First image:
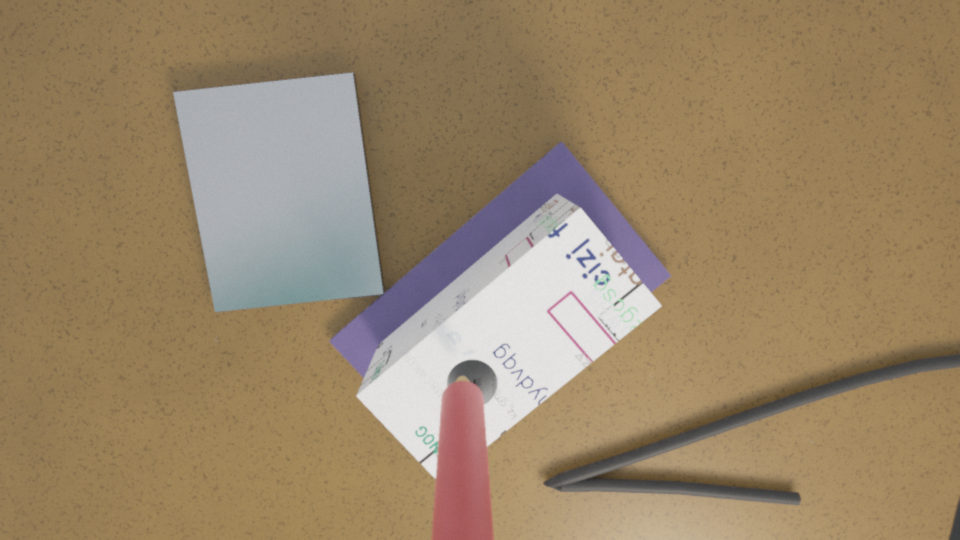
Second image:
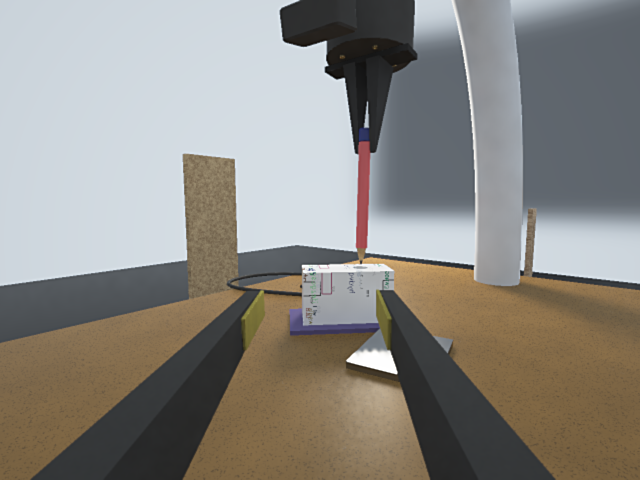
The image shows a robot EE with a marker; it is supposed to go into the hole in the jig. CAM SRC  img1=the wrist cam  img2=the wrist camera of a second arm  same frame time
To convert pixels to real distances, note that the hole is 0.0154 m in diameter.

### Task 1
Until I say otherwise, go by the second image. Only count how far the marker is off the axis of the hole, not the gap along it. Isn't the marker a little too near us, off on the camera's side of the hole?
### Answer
Yes
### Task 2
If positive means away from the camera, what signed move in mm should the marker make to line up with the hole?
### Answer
+4.9 mm
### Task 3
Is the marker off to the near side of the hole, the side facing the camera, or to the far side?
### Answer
near
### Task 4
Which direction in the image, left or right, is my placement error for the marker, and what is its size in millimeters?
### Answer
Right, 0.7 mm
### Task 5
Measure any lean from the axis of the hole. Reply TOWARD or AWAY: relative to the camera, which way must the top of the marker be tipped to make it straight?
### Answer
TOWARD
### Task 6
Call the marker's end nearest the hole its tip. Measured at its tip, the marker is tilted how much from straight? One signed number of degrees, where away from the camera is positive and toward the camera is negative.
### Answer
-3°
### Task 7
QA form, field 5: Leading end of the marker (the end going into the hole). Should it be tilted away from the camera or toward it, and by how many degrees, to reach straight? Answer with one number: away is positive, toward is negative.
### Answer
3°
